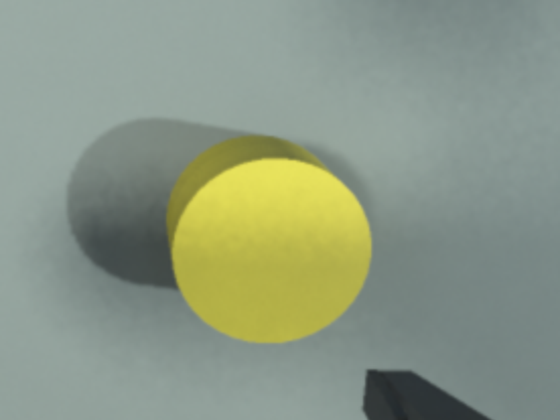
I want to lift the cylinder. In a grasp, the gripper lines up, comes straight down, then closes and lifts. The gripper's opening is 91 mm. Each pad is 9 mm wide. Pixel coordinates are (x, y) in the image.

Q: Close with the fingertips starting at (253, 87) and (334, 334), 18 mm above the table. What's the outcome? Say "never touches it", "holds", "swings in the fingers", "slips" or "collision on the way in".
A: holds
